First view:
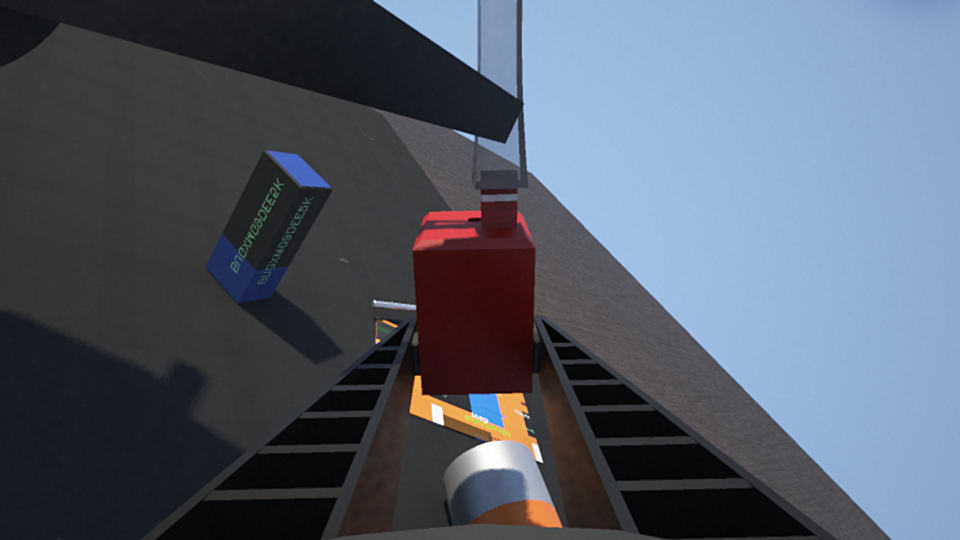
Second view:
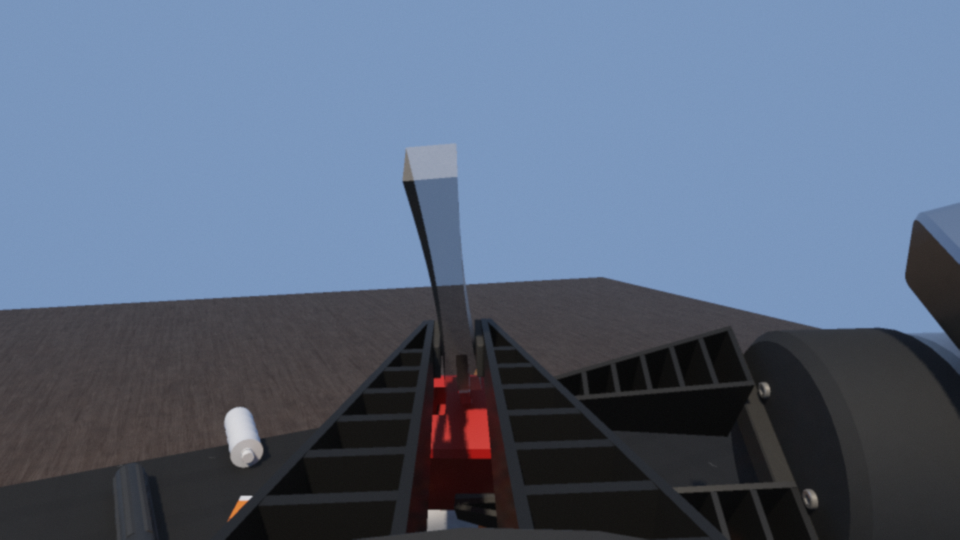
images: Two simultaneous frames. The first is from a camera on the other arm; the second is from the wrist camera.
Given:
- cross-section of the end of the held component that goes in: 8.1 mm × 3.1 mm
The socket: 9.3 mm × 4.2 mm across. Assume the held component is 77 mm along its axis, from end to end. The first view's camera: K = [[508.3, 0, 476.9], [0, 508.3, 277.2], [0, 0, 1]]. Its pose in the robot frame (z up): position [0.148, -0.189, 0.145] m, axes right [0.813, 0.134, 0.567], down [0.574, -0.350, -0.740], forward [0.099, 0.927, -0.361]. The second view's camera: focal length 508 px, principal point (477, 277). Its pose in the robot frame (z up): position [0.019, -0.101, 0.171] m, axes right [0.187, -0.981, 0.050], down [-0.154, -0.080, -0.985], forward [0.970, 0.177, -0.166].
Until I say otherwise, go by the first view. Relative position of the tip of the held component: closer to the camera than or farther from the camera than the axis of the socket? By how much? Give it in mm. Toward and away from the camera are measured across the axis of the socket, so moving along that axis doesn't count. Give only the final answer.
7.6 mm closer
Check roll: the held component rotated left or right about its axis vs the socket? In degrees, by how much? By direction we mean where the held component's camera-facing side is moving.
5 degrees right
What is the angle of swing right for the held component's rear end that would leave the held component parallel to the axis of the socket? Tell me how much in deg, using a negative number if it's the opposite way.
0
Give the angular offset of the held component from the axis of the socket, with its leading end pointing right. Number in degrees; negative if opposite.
0
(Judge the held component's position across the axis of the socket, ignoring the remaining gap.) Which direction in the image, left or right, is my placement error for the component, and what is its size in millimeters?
Right, 2.9 mm
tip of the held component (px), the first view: (498, 226)
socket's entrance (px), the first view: (486, 219)
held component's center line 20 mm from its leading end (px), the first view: (499, 137)
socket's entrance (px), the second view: (438, 400)
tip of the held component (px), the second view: (465, 392)
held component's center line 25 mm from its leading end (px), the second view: (457, 338)
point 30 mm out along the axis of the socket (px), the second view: (423, 335)
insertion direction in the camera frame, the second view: [0.07, 0.71, 0.70]
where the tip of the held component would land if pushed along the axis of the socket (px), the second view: (465, 392)
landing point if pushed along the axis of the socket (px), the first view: (498, 227)
